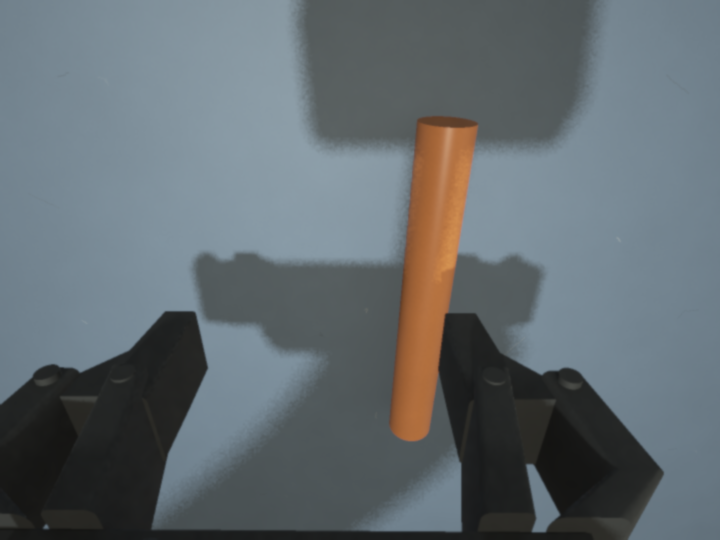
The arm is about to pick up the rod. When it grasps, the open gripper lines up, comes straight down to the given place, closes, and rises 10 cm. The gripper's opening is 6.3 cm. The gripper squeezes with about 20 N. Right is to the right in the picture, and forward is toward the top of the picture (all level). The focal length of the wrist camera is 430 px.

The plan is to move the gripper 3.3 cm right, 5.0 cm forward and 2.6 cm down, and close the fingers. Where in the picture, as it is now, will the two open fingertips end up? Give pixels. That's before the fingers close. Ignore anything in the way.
(325, 124) and (568, 125)

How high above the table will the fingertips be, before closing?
2.0 cm

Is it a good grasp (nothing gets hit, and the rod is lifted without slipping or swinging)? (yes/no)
no
